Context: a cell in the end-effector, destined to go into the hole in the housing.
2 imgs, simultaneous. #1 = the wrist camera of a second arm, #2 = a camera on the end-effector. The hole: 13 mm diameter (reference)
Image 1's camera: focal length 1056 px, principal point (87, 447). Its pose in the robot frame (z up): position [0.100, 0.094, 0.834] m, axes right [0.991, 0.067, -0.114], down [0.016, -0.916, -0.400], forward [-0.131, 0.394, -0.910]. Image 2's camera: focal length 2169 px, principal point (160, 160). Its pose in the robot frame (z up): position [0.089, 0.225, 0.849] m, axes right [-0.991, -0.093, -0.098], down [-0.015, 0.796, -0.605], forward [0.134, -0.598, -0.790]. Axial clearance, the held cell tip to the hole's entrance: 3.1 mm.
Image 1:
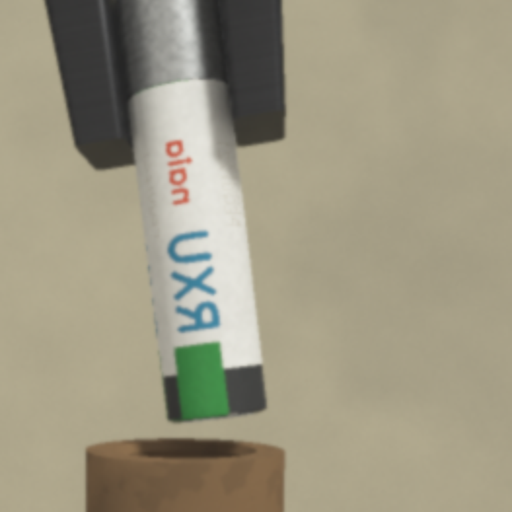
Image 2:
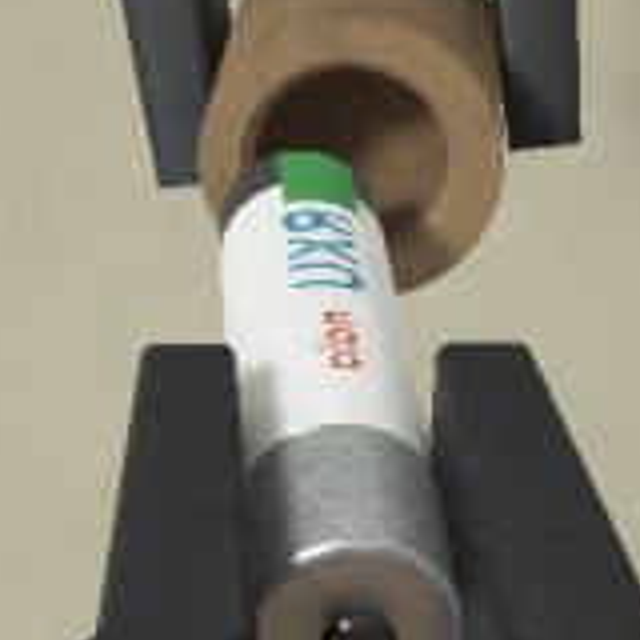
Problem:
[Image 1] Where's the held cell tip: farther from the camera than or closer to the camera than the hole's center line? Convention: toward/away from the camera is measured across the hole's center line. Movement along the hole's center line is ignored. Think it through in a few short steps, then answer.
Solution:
Image 1: tip at (217, 417), hole at (184, 449)
Image 2: tip at (297, 220), hole at (350, 163)
Let g be the gap along the axis, d the offset away from image 1's camera, and s the offset to the right in image 1
s ≈ 3.4 mm
In image 1 it looks 3.4 mm out along the axis: 0.99 g + 0.12 d = 3.4
In image 2 it looks 4.2 mm out along the axis: 0.38 g + 0.91 d + 0.14 s = 4.2
Solving: g = 3.1 mm, d = 2.8 mm
Answer: Farther
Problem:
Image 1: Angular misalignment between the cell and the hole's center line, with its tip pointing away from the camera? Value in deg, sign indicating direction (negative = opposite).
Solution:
-3
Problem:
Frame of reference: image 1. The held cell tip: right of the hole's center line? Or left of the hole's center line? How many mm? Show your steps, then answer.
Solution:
Tip at (217, 417), hole at (184, 449)
Gap along the axis ≈ 3.1 mm
Pushed straight in, it lands at (216, 446)
Its miss has a component of 32.5 px right
Scale that way ≈ 9.67 px/mm
Offset = 32.5 / 9.67 = 3.4 mm
Answer: 3.4 mm right
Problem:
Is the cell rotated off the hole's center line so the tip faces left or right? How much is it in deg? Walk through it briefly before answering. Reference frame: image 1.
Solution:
Tip at (217, 417)
30 mm back along its center line: (182, 129)
If it were straight, that would be at (221, 122)
The difference has a component of 39.4 px left
At about 9.83 px/mm, that's 39.4 / 9.83 = 4.0 mm
Its tail end leans asin(4.0 / 30) = 8° that way, so its tip points right
Answer: 8 degrees right
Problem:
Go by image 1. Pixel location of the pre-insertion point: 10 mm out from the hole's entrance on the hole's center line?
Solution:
(185, 351)
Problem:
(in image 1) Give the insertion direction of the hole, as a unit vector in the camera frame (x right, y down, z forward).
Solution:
[0.00, 0.99, 0.12]
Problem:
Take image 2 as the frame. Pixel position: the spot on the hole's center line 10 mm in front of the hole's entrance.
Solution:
(342, 224)
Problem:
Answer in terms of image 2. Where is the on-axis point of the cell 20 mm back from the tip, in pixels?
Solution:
(320, 376)
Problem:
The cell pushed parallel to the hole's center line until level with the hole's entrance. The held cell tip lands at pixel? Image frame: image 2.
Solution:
(301, 202)
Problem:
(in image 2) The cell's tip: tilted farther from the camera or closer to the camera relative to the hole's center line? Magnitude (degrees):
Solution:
2 degrees closer
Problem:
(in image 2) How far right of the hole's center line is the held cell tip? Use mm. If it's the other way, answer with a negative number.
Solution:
-2.8
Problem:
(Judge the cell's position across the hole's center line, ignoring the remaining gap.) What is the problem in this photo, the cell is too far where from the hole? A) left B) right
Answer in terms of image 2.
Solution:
A
